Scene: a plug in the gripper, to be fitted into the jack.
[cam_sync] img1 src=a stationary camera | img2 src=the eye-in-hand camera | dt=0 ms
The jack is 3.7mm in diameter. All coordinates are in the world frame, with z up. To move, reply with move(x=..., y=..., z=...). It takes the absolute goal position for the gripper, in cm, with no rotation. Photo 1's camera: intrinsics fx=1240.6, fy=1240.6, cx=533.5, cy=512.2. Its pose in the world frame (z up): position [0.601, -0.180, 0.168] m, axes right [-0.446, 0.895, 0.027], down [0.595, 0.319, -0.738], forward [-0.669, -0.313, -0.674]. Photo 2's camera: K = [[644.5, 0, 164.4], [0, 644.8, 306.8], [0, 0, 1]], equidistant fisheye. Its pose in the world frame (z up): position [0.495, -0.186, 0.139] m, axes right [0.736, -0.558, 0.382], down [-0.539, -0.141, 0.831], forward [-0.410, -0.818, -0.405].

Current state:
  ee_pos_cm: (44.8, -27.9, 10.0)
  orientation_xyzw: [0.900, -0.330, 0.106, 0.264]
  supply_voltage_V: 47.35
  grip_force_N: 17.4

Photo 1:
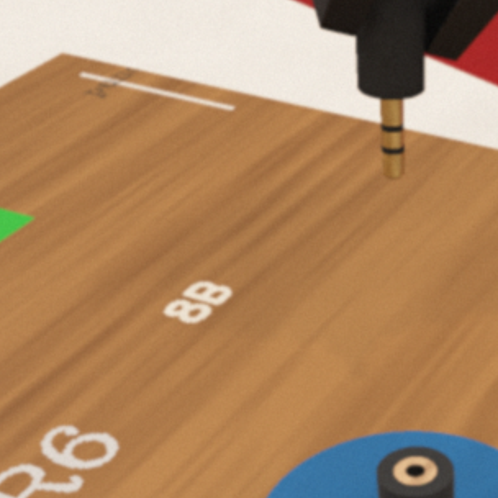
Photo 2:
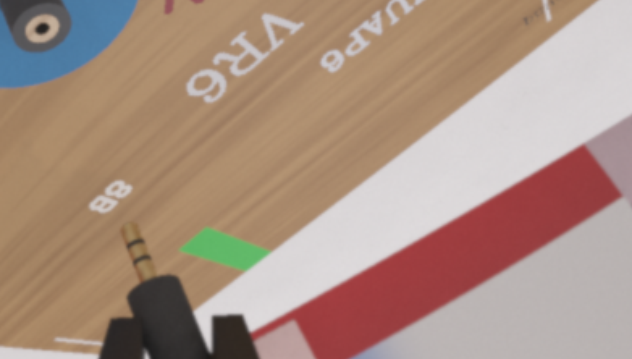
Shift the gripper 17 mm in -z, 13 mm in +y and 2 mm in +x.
move(x=45.0, y=-26.6, z=8.3)
